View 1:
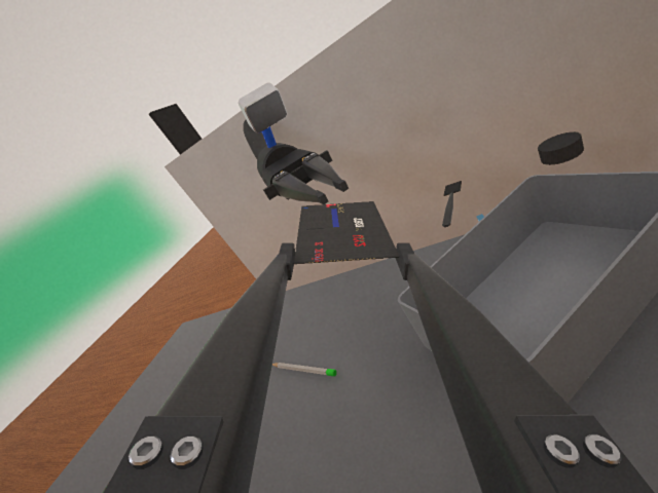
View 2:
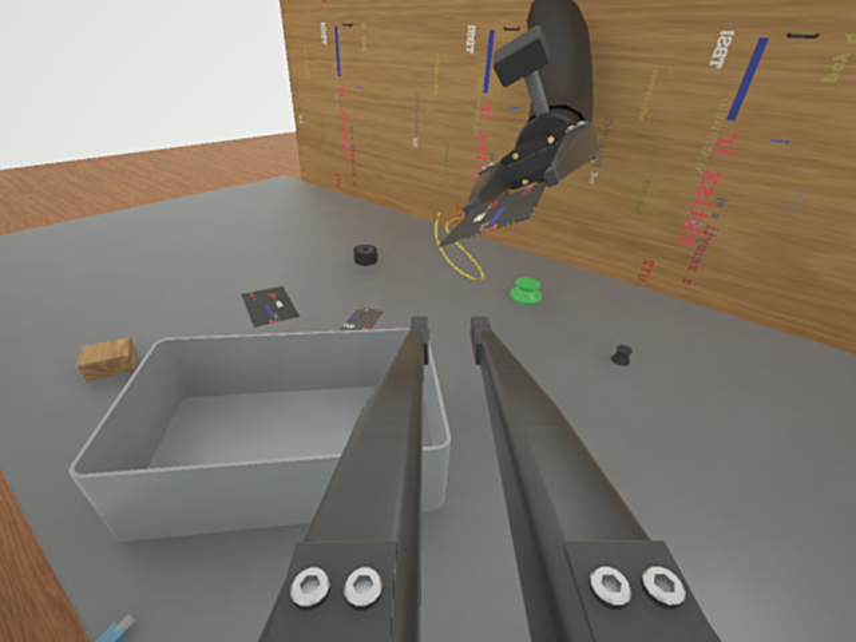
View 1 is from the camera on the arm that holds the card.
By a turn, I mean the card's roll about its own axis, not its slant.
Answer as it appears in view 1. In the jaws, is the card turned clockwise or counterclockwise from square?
counterclockwise

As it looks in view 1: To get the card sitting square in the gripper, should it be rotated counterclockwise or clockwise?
clockwise

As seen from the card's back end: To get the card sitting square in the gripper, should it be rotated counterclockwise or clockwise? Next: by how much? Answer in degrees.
clockwise, 3 degrees
